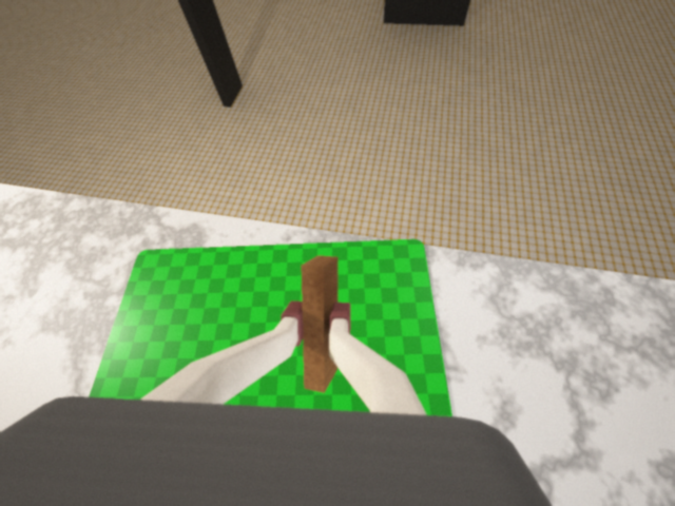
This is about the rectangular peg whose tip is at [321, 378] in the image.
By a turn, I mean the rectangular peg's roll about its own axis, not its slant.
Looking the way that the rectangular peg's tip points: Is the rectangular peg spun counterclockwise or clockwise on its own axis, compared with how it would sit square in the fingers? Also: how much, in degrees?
14° clockwise

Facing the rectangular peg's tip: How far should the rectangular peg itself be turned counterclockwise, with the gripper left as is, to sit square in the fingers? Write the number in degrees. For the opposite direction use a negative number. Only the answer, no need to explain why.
-14
